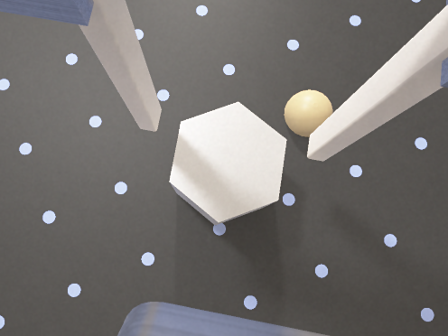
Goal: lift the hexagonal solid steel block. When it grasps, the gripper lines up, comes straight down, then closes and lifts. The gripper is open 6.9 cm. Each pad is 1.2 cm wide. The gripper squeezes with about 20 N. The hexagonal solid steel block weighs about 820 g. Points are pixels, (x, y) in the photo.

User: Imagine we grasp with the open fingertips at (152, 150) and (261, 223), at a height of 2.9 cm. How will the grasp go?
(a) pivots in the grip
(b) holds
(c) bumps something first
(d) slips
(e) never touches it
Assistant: d
